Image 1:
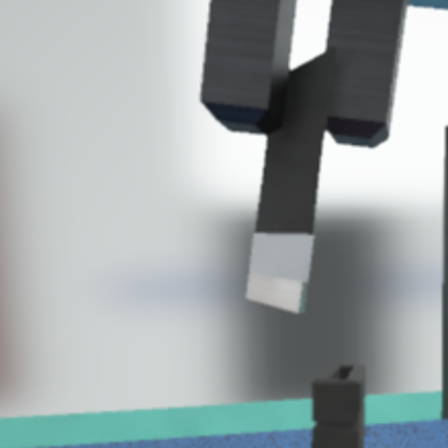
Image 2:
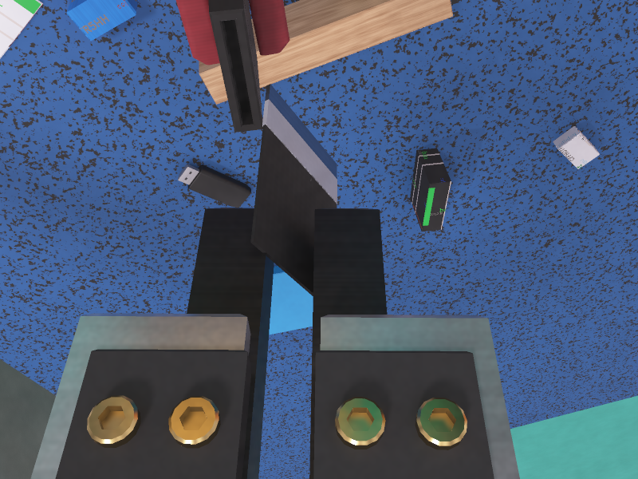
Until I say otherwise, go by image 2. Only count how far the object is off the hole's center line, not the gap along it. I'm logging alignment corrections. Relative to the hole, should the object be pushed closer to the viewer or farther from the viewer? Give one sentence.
It should be pushed closer to the viewer.
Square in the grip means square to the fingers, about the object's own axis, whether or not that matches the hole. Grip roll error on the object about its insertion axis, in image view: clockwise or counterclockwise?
counterclockwise
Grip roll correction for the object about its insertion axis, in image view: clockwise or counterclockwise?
clockwise
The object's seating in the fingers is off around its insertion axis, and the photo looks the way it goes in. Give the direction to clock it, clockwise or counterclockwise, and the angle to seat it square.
clockwise, 31.9°
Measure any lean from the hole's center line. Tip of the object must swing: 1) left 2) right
1
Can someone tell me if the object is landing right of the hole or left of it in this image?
It's landing right of it.
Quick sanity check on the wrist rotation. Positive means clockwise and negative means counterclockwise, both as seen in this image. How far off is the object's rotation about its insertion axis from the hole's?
-29.6°
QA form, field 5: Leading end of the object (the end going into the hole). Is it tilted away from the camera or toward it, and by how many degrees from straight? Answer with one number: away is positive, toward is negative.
2.6°
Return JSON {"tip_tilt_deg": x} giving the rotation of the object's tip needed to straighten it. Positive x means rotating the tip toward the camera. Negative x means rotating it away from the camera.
{"tip_tilt_deg": 2.6}
